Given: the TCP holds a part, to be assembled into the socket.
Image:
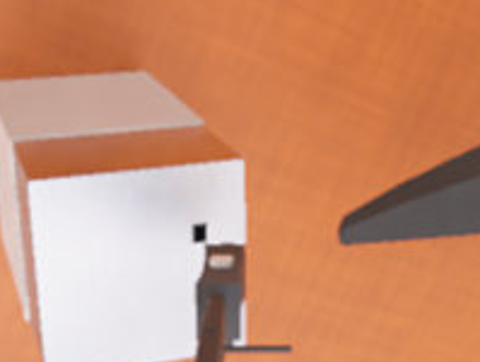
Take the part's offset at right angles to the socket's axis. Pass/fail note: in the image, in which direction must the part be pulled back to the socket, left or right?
Left
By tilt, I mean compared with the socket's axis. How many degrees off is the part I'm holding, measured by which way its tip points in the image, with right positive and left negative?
21°
